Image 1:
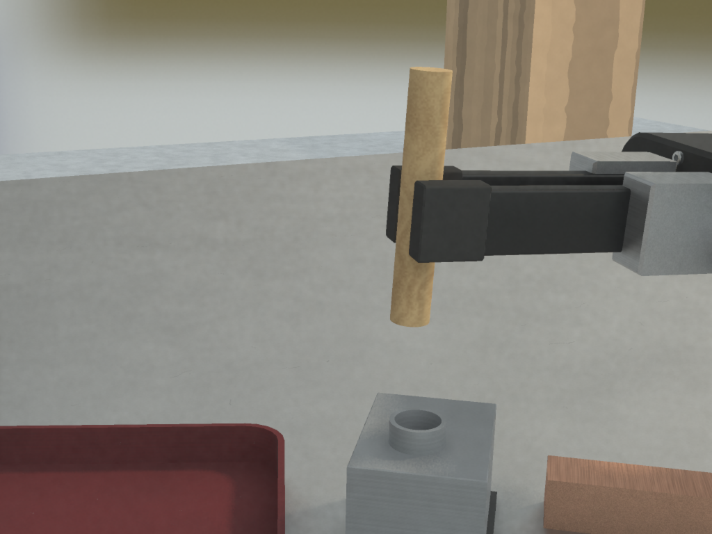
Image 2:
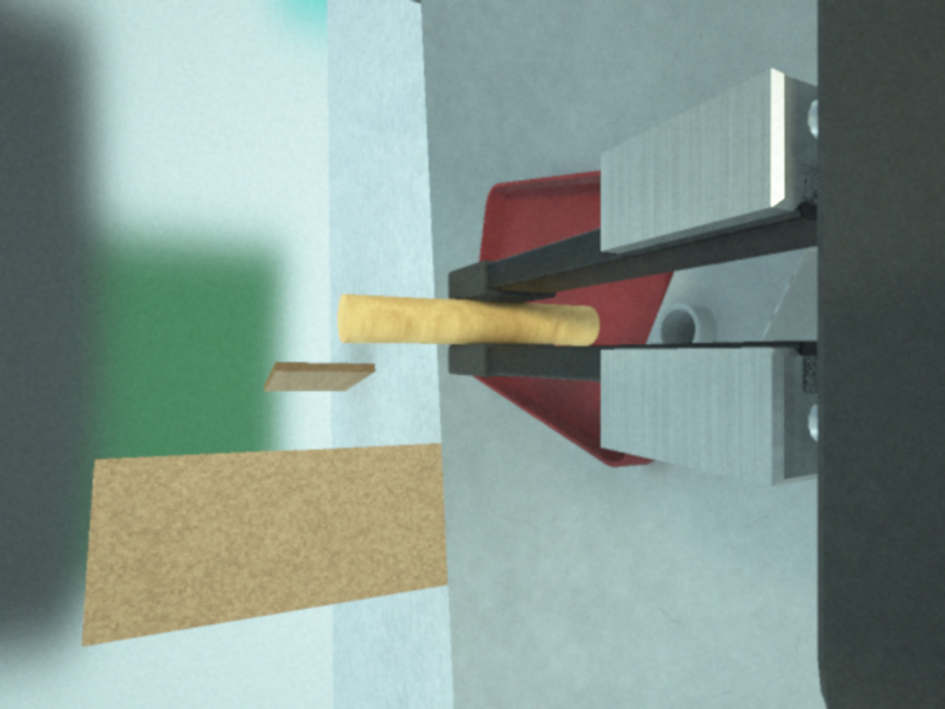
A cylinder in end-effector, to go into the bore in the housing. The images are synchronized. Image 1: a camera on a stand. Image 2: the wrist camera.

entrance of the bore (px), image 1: (418,419)
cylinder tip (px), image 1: (409,320)
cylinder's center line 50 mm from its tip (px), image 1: (422,168)
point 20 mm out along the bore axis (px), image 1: (420,364)
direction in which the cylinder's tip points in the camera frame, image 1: [-0.06, 0.95, 0.29]
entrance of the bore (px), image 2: (677,331)
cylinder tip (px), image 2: (586,325)
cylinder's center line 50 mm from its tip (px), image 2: (448,321)
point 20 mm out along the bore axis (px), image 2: (632,328)
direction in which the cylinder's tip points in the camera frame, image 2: [0.89, 0.00, 0.45]
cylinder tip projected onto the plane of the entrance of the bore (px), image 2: (668,330)
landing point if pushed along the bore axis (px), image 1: (405,420)

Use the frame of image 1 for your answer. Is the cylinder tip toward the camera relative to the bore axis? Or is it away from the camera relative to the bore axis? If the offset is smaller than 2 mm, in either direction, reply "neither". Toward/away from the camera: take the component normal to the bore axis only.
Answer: neither

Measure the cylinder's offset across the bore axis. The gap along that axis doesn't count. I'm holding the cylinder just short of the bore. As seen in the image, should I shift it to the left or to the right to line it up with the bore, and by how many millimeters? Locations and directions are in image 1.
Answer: To the right, 4.1 mm

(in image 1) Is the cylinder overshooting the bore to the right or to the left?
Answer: left

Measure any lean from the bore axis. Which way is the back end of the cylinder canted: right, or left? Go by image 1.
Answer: It's canted right.

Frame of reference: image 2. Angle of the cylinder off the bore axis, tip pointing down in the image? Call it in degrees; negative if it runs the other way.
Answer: -1.2

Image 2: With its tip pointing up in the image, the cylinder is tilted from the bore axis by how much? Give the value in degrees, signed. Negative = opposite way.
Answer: 1.2

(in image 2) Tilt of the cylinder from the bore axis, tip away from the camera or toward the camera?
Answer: away

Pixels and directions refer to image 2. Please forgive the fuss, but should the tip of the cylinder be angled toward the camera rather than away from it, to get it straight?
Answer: Yes
